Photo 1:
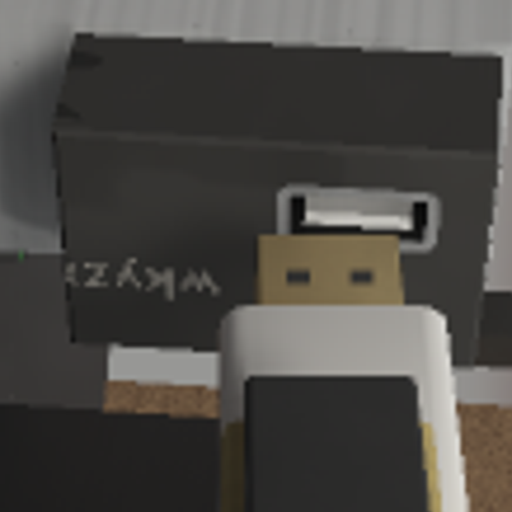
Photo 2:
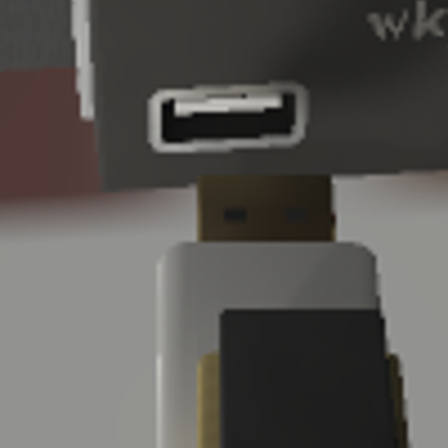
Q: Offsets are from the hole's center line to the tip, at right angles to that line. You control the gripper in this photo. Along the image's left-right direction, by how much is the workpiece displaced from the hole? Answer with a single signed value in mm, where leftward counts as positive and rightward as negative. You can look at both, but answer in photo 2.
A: -1.9 mm
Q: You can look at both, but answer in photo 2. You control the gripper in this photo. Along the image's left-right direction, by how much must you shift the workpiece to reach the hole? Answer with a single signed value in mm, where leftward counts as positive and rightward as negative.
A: +1.9 mm
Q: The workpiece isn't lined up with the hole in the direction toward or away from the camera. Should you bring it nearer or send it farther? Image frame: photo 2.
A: Nearer
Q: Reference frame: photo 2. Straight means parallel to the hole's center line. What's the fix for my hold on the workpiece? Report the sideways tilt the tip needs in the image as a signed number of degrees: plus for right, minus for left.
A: -6°
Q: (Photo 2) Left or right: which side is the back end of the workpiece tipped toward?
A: Left
